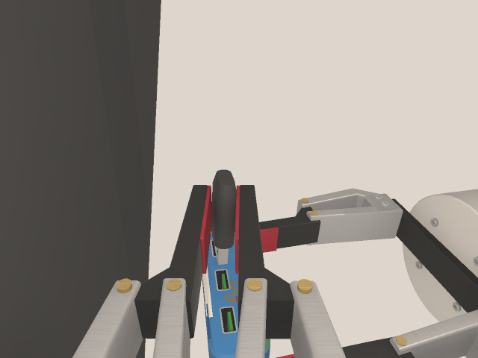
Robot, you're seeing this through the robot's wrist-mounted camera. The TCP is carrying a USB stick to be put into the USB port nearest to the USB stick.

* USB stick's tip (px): [220, 256]
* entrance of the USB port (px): [222, 279]
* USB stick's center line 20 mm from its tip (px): [222, 223]
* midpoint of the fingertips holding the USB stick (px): [224, 201]
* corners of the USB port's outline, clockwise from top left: [215, 270], [225, 269], [229, 288], [218, 290]
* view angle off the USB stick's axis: 47 degrees
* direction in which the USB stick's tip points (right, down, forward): [-0.07, 0.85, 0.52]
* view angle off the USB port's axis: 44 degrees
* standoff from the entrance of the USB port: 11.0 mm
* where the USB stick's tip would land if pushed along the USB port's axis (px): [221, 272]
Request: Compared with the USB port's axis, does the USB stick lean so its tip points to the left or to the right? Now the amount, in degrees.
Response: 3 degrees left
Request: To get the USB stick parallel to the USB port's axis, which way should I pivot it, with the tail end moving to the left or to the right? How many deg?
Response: 3 degrees left
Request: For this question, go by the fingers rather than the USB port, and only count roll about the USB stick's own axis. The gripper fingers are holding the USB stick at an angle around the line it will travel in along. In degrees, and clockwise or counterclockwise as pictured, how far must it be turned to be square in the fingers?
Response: 12 degrees, clockwise
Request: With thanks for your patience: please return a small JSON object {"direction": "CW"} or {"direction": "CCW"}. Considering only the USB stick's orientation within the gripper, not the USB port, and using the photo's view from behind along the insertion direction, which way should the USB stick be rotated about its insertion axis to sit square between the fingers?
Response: {"direction": "CW"}
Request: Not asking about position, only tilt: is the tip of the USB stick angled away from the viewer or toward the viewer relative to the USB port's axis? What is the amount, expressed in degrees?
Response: 0 degrees
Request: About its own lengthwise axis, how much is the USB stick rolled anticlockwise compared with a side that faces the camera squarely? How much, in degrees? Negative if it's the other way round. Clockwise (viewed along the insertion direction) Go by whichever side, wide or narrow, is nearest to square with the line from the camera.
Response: 12
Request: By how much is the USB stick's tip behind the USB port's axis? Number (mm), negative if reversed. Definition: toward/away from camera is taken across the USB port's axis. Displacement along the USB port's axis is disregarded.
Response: 5.0
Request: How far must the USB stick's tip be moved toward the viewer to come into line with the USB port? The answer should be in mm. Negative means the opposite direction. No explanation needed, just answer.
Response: 5.0
